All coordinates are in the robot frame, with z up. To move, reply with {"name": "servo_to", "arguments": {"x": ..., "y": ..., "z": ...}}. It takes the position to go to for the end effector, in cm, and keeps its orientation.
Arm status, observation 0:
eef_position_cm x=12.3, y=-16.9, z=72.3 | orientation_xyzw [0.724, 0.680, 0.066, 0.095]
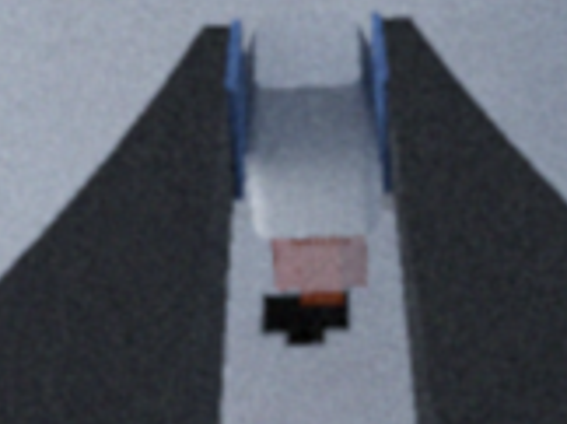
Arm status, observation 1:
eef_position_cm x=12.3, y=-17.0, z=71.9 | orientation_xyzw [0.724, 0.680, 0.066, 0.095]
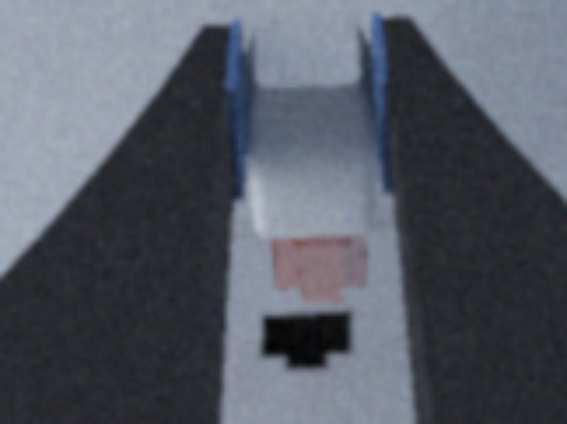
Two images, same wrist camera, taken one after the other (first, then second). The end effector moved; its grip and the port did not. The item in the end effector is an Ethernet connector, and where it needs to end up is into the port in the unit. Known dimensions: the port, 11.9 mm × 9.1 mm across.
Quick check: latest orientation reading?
[0.724, 0.680, 0.066, 0.095]
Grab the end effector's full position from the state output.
x=12.3, y=-17.0, z=71.9
